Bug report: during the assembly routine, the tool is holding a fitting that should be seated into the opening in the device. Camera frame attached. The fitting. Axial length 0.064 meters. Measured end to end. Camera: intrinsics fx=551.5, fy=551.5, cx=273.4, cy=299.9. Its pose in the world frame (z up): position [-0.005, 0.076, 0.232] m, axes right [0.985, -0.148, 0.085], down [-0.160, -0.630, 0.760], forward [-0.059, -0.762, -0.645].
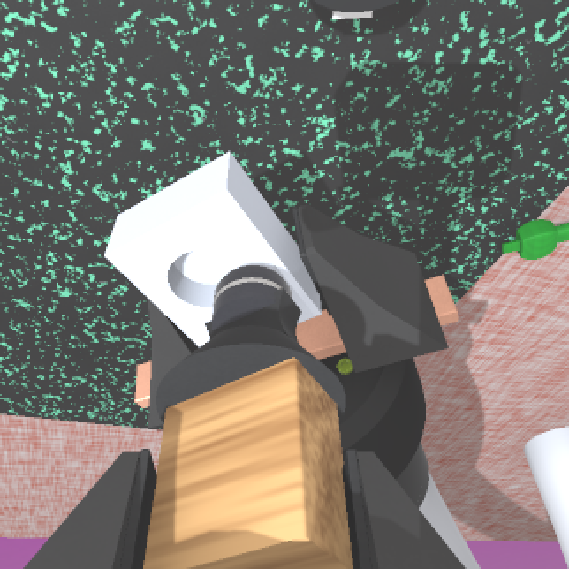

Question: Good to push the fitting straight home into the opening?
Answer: Not yet. Move the fitting 11.1 mm left. Then push it straight in.
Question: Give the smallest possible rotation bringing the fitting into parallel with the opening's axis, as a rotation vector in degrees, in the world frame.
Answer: [0, 0, 0]
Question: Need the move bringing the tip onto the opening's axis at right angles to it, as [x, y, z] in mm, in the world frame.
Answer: [-10.8, 2.6, -0.9]
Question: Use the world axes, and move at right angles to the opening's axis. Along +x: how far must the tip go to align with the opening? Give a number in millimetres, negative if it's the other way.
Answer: -10.8
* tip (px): (253, 290)
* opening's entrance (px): (206, 280)
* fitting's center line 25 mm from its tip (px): (251, 374)
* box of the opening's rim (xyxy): [167, 250, 244, 307]
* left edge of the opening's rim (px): (167, 277)
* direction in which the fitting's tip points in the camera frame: [-0.02, -0.68, 0.73]
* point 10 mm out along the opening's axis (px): (202, 309)
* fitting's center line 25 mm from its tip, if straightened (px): (251, 374)
